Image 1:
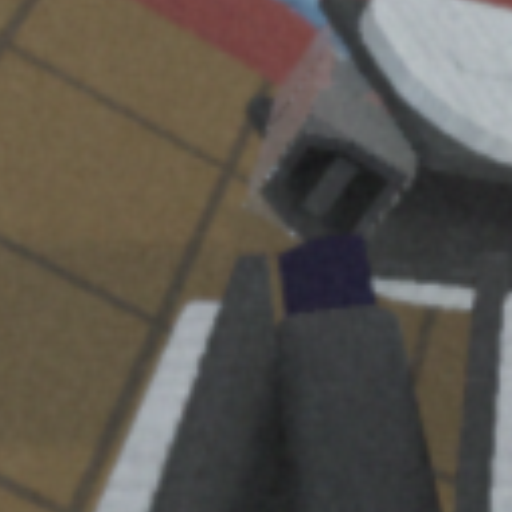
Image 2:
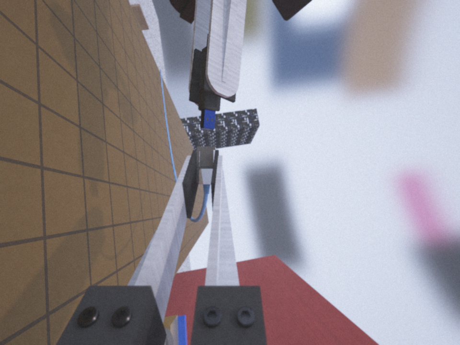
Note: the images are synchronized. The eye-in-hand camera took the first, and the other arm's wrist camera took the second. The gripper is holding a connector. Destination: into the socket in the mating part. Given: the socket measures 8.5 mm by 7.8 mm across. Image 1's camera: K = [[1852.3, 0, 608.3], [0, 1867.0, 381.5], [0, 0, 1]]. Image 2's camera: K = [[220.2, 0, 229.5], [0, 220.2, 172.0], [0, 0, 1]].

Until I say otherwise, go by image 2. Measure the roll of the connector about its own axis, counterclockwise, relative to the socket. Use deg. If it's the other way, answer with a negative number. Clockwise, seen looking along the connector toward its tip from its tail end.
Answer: 36
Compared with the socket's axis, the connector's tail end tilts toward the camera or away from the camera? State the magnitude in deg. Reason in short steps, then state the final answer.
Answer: Tip at (206, 129)
20 mm back along its center line: (208, 98)
If it were straight, that would be at (206, 100)
The difference has a component of 2.7 px toward the camera
At about 0.67 px/mm, that's 2.7 / 0.67 = 4.0 mm
Its tail end leans asin(4.0 / 20) = 12° that way, so its tip points away from the camera
Final answer: Toward, 12°
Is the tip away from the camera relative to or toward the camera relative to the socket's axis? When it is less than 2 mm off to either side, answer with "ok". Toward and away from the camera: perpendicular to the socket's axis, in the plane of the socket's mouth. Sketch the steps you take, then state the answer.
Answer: Image 2: tip at (206, 129), socket at (207, 148)
Image 1: tip at (322, 275), socket at (328, 191)
Let g be the gap along the axis, d the offset away from image 2's camera, and s the offset to the right in image 2
s ≈ -0.6 mm
In image 2 it looks 12.6 mm out along the axis: 0.98 g - 0.22 d = 12.6
In image 1 it looks 1.0 mm across the axis (right is positive): -0.97 d + 0.26 s = 1.0
Solving: g = 12.6 mm, d = -1.2 mm
Final answer: ok
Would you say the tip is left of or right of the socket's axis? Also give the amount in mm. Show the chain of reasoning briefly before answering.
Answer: Tip at (206, 129), socket at (207, 148)
Gap along the axis ≈ 12.7 mm
Pushed straight in, it lands at (206, 147)
Its miss has a component of 0.9 px left
Scale that way ≈ 1.53 px/mm
Offset = 0.9 / 1.53 = 0.6 mm
Final answer: Left, 0.6 mm
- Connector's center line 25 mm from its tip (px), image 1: (355, 461)
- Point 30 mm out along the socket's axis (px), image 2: (207, 104)
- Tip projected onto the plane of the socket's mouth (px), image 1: (337, 202)
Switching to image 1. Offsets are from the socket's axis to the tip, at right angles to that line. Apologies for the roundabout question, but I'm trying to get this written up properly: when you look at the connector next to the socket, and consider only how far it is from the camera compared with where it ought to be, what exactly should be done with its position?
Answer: Move it closer to the camera
